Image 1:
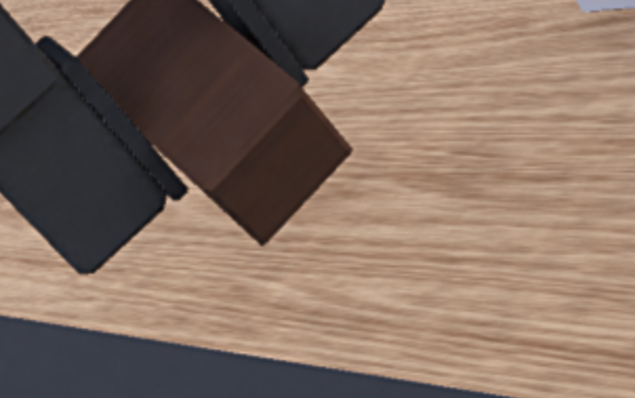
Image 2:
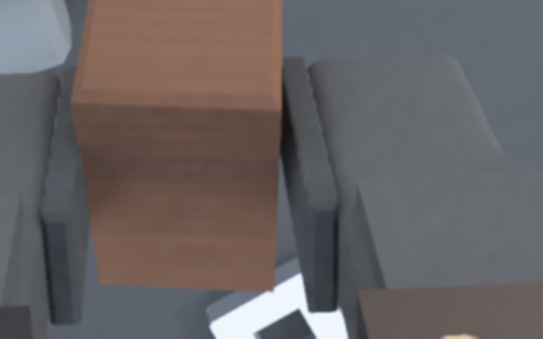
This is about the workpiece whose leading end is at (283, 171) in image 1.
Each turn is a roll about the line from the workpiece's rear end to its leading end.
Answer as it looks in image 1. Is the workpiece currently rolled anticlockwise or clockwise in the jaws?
Anticlockwise

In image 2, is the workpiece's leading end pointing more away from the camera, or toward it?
Away

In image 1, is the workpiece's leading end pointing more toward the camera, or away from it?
Toward
